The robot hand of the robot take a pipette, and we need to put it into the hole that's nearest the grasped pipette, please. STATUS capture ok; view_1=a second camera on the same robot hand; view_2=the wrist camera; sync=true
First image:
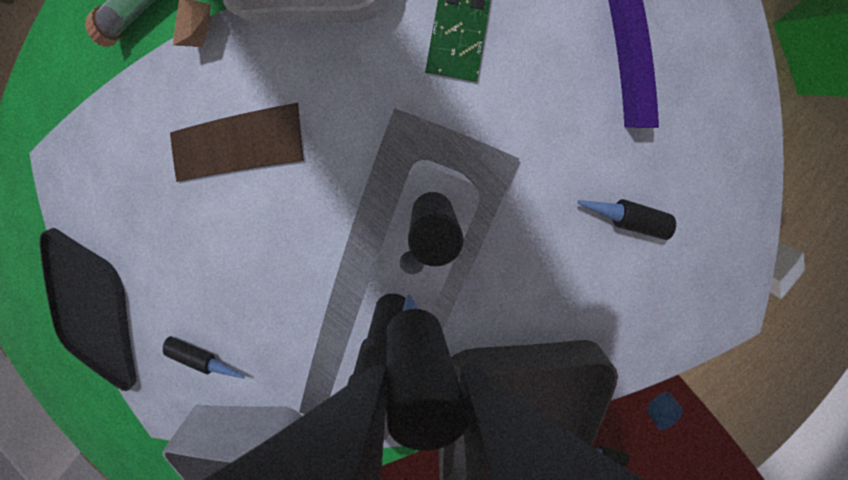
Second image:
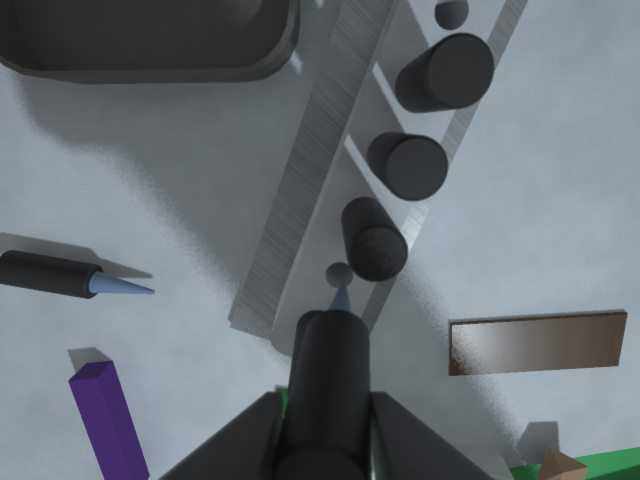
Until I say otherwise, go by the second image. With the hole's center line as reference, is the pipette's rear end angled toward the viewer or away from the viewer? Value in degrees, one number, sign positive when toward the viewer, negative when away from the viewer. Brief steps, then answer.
Tip at (343, 285)
50 mm back along its center line: (331, 384)
If it were straight, that would be at (352, 372)
The difference has a component of 11.5 px away from the viewer
At about 3.69 px/mm, that's 11.5 / 3.69 = 3.1 mm
Its rear end leans asin(3.1 / 50) = 4° that way, so its tip points toward the viewer
So: -4

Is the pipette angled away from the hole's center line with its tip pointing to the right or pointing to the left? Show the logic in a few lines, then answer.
Tip at (343, 285)
50 mm back along its center line: (331, 384)
If it were straight, that would be at (352, 372)
The difference has a component of 22.2 px to the left
At about 4.33 px/mm, that's 22.2 / 4.33 = 5.1 mm
Its rear end leans asin(5.1 / 50) = 6° that way, so its tip points to the right
So: right

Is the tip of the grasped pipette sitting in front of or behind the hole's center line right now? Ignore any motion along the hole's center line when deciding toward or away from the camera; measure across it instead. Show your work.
The second image: tip at (343, 285), hole at (339, 275)
The first image: tip at (409, 297), hole at (411, 262)
Let g be the gap along the axis, d the offset away from the second image's camera, and s the offset to the right in the second image
s ≈ 1.1 mm
In the second image it looks 3.6 mm out along the axis: 0.37 g + 0.93 d - 0.01 s = 3.6
In the first image it looks 14.0 mm out along the axis: 0.36 g - 0.91 d + 0.18 s = 14.0
Solving: g = 24.0 mm, d = -5.7 mm
So: in front

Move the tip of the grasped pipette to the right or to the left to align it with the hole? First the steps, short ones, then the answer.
Tip at (343, 285), hole at (339, 275)
Gap along the axis ≈ 23.8 mm
Pushed straight in, it lands at (340, 262)
Its miss has a component of 2.6 px to the right
Scale that way ≈ 2.42 px/mm
Offset = 2.6 / 2.42 = 1.1 mm
So: left
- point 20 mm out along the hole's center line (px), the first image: (410, 280)
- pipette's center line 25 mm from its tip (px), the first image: (413, 325)
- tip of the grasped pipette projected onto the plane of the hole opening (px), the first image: (411, 274)

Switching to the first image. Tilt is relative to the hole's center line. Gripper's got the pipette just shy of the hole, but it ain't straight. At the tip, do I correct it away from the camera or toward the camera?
Toward

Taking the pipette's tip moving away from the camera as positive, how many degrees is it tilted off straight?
5°
